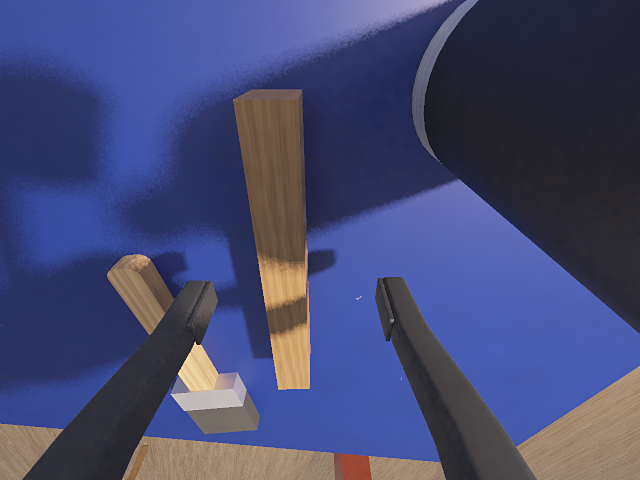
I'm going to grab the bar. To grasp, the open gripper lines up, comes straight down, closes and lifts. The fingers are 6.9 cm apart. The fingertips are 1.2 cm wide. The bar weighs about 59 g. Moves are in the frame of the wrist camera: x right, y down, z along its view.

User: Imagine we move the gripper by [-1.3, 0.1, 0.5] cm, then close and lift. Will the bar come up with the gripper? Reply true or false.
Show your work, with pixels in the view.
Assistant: Open fingertips: [190, 290] and [345, 288]
Their height above the table: 3.3 cm
Way in: clear.
Between the pads: nothing. They close 0.3 cm short of it.
Answer: false
